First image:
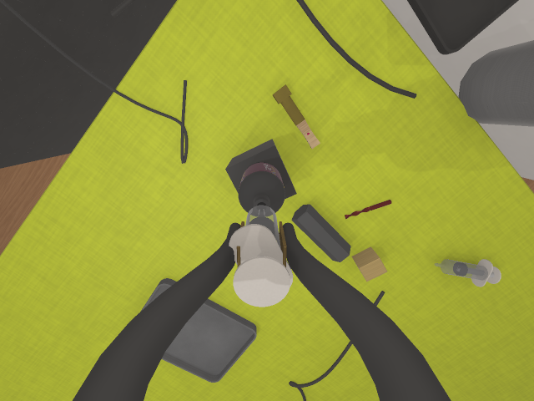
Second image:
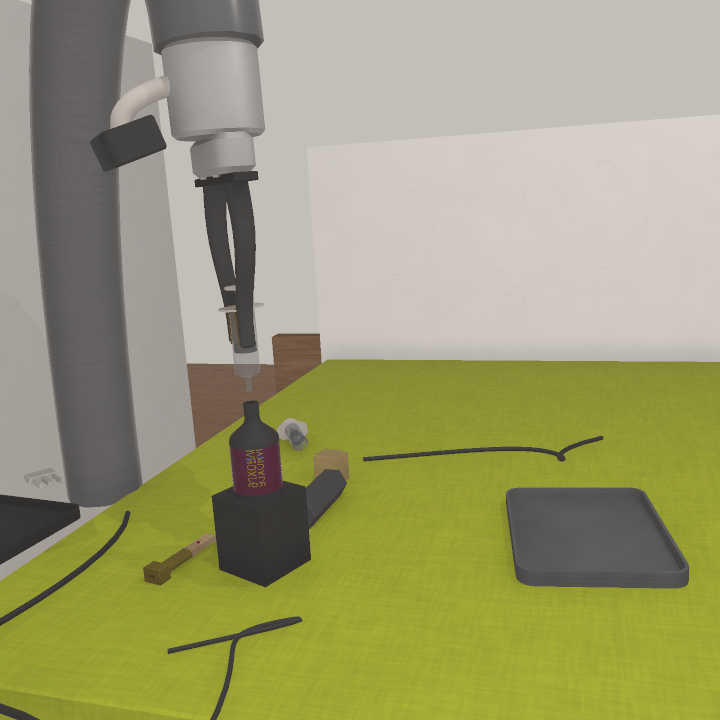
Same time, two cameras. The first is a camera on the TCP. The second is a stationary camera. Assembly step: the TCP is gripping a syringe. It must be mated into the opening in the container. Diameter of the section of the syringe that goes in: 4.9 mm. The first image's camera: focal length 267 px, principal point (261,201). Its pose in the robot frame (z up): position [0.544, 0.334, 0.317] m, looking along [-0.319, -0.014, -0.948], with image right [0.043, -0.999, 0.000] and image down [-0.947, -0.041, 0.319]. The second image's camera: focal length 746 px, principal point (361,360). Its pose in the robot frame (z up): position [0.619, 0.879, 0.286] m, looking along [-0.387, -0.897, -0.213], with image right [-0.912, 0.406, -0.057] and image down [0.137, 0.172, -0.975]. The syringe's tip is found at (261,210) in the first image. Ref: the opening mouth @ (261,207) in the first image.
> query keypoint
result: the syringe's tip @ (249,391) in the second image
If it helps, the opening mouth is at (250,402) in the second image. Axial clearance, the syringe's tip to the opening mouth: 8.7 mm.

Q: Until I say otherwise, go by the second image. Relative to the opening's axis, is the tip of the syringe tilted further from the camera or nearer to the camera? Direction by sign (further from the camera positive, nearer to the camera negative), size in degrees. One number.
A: 0
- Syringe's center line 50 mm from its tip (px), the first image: (261,245)
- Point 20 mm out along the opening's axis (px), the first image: (261,217)
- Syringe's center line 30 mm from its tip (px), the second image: (245,353)
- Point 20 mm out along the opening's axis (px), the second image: (248,377)
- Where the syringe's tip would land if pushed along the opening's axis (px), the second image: (250,402)
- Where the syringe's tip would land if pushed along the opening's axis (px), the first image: (261,206)
